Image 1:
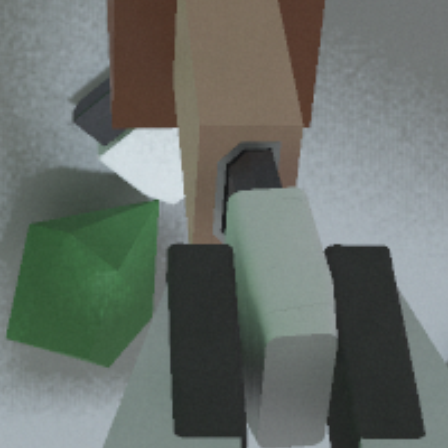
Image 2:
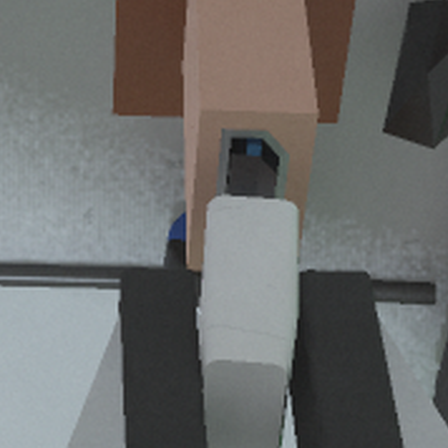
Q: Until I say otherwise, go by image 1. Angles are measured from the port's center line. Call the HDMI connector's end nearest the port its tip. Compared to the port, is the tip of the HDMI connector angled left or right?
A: Left.
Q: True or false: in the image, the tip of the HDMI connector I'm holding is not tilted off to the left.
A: False
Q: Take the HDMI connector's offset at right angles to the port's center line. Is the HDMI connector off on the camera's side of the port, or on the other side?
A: the camera's side
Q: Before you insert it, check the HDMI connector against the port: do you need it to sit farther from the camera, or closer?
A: Farther
